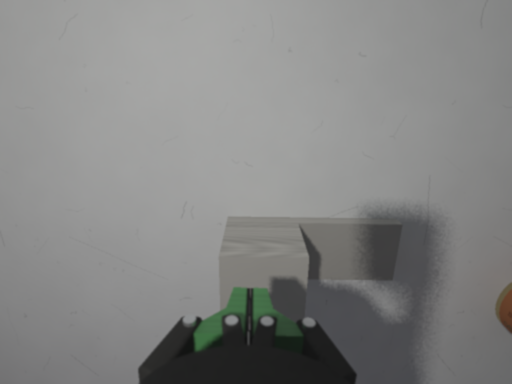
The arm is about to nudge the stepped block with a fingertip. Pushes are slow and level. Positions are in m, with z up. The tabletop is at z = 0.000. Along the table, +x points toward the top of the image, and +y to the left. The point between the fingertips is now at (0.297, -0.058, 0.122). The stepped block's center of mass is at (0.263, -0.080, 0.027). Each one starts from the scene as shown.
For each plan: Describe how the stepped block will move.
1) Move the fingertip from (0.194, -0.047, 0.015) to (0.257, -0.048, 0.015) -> It slides, and turns clockwise by about 15° (seen from above).
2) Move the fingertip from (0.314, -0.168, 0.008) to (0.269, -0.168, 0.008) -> It slides, and turns clockwise by about 15° (seen from above).
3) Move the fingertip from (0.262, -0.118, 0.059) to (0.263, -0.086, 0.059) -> It slides along with almost no turn.
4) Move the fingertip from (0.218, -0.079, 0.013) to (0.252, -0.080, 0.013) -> It slides along with almost no turn.
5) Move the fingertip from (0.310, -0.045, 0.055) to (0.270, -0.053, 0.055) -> It slides, and turns counterclockwise by about 15° (seen from above).
